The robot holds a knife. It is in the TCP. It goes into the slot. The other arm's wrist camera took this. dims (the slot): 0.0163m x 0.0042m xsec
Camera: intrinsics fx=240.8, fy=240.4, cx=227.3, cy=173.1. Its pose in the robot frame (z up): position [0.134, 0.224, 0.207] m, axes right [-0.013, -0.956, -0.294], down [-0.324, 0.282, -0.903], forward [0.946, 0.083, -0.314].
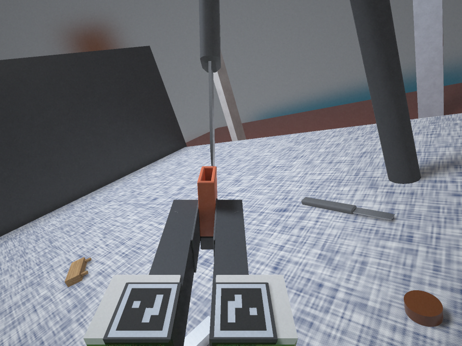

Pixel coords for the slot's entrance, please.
[207, 173]

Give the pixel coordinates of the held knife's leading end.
[213, 166]

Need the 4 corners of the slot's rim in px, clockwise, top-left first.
[204, 167], [213, 167], [211, 180], [201, 180]

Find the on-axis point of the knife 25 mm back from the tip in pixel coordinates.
[211, 112]

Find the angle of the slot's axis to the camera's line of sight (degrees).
68

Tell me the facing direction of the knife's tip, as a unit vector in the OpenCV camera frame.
[0.02, 1.00, 0.01]

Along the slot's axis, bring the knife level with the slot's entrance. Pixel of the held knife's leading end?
[213, 173]

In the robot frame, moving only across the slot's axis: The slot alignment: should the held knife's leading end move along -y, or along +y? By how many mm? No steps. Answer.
2.5 mm +y

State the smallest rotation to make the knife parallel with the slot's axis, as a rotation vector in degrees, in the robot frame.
[1, -21, -6]

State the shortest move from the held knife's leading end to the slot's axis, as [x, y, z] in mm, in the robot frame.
[0.0, 2.5, 0.8]

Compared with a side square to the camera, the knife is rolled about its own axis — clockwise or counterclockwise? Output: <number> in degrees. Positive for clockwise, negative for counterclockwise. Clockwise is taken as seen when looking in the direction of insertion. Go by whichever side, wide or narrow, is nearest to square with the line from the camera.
4

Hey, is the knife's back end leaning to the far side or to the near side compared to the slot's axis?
Far side

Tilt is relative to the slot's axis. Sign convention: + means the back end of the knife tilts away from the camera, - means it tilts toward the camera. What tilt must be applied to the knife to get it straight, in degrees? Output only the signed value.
-22

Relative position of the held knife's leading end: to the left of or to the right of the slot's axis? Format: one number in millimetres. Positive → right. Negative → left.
2.6

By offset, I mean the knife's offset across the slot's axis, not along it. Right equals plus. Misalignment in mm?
2.6 mm

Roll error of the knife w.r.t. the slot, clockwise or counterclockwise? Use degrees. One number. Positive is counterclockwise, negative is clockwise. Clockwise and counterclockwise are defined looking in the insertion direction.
0

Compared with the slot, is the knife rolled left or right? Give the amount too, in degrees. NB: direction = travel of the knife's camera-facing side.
0°

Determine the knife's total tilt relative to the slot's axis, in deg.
22
